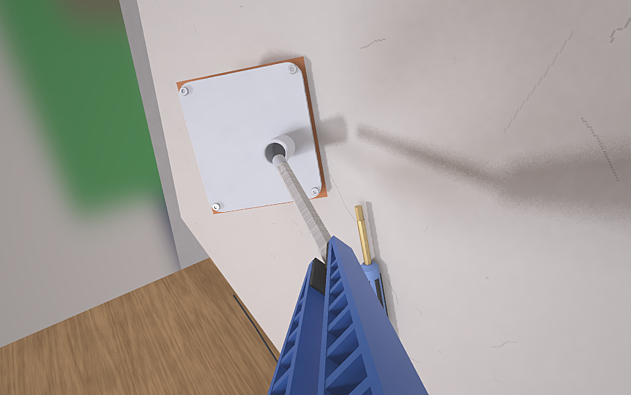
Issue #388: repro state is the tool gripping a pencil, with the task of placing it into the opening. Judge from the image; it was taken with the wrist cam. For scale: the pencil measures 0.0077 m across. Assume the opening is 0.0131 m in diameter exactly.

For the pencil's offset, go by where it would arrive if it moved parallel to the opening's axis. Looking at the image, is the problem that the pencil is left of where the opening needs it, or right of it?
It's right of it.
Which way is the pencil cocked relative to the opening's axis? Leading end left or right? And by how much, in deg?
left, 24 deg
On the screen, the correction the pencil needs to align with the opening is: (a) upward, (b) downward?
(a) upward
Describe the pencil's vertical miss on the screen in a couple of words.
Too far down
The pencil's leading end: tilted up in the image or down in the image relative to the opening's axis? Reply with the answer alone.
up
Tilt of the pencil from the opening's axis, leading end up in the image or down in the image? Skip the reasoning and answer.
up
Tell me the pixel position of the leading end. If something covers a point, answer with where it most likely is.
(278, 159)
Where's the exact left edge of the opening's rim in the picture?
(264, 153)
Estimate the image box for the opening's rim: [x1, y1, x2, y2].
[264, 142, 285, 163]
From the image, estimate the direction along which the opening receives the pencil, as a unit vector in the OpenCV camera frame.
[0.06, -0.28, 0.96]
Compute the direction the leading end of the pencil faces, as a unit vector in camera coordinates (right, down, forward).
[-0.35, -0.56, 0.75]
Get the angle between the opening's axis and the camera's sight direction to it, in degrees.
14 deg
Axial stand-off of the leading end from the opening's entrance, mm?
Hard to tell from nearly end-on: about 0 to 15 mm. A look from the side would settle it.
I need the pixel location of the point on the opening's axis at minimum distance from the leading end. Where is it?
(271, 155)
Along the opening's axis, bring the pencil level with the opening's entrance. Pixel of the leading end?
(281, 156)
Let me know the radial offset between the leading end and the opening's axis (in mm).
4 mm
